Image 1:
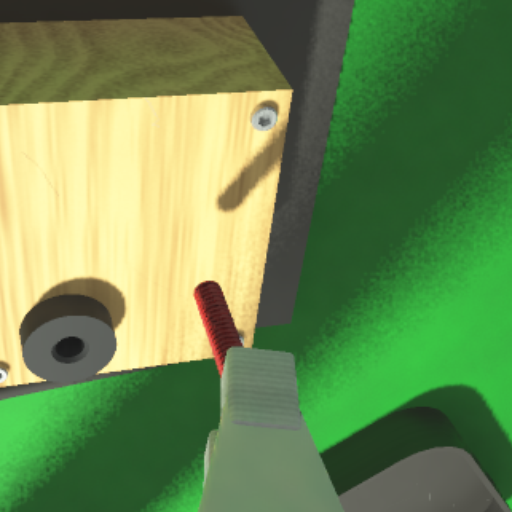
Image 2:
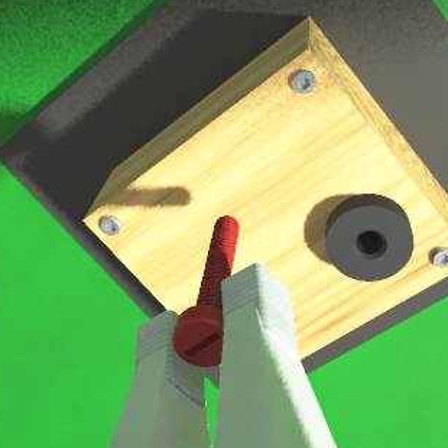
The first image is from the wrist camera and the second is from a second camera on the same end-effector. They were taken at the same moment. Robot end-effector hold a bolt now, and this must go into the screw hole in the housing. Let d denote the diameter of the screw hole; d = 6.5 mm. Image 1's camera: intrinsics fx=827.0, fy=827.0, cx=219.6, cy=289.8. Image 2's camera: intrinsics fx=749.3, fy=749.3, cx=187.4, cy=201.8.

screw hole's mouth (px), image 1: (70, 350)
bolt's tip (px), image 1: (206, 290)
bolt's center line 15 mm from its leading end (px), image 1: (224, 340)
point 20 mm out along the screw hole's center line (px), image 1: (83, 419)
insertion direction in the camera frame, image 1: [-0.27, -0.65, 0.71]
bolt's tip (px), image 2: (227, 225)
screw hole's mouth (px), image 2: (369, 244)
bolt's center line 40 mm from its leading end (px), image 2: (205, 331)
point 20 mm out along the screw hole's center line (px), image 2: (375, 289)
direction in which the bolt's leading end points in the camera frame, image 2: [0.15, -0.46, 0.87]
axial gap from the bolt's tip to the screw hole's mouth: 8.6 mm
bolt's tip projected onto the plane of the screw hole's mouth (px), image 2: (230, 209)
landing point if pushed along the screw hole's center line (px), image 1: (196, 264)
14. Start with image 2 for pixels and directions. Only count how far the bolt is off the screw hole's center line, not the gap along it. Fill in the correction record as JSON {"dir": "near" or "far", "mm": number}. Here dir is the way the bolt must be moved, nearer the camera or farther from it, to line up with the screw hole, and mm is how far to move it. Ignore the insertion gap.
{"dir": "far", "mm": 8.2}
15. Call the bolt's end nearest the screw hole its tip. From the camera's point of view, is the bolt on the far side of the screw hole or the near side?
The near side
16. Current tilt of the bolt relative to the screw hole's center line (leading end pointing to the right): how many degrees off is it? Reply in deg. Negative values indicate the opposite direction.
0
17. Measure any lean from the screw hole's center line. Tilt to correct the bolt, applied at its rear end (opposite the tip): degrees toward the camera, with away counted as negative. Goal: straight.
2°
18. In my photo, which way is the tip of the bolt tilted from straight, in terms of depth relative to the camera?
Toward the camera
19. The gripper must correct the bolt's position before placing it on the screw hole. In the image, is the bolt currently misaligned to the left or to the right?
To the left
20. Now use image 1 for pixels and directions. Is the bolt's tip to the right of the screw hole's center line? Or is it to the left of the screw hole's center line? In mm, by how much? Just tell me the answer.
right, 31.2 mm
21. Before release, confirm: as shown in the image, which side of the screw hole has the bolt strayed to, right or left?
Right
